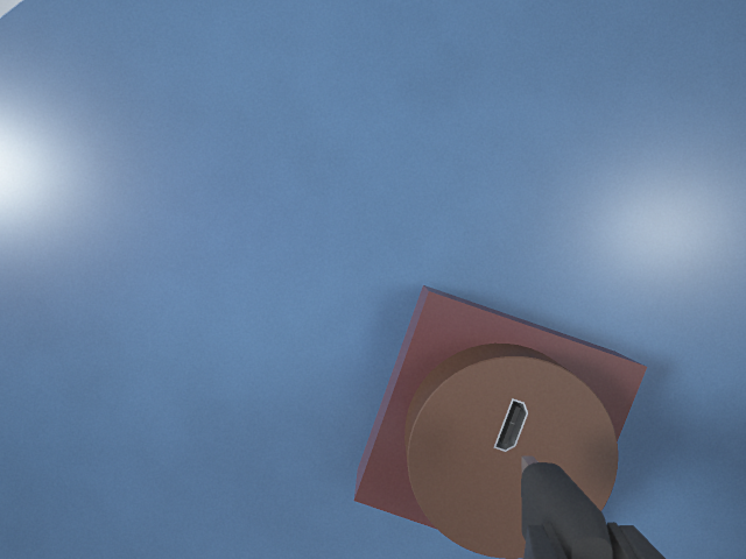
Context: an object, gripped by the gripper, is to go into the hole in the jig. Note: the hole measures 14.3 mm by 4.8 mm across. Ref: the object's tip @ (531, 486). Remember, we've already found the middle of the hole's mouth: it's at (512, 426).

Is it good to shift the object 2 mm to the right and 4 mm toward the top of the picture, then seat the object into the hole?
No. Tilt the object's tail end 6 degrees toward the bottom of the picture, pivoting on its tip. Roll it 19 degrees clockwise, as seen from its tail end. Then make that move, and push it straight in.

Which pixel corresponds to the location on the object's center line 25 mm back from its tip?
(569, 542)

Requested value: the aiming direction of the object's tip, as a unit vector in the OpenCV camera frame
[0.05, 0.02, 1.00]

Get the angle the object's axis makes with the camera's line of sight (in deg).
26 degrees

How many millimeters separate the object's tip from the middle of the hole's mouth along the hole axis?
25 mm

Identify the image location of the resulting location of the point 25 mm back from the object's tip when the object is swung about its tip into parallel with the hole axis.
(573, 555)

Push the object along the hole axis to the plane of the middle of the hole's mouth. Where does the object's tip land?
(504, 441)
